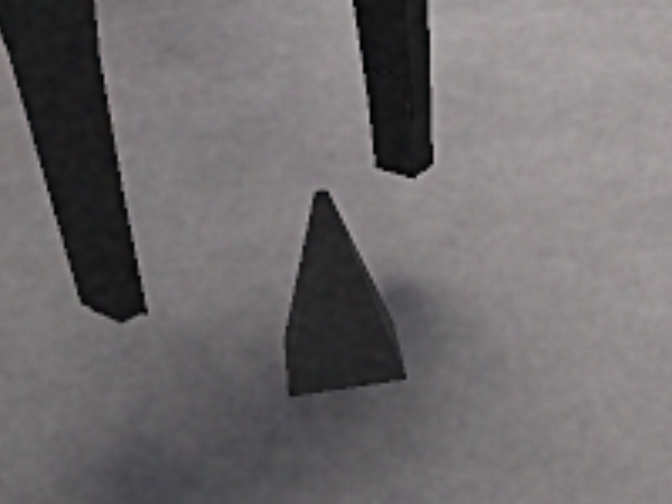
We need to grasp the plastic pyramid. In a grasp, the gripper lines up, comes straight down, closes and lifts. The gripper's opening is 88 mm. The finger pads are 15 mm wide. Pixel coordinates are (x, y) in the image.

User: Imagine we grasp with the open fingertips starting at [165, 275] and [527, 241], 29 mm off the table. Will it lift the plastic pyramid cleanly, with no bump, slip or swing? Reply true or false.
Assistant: true
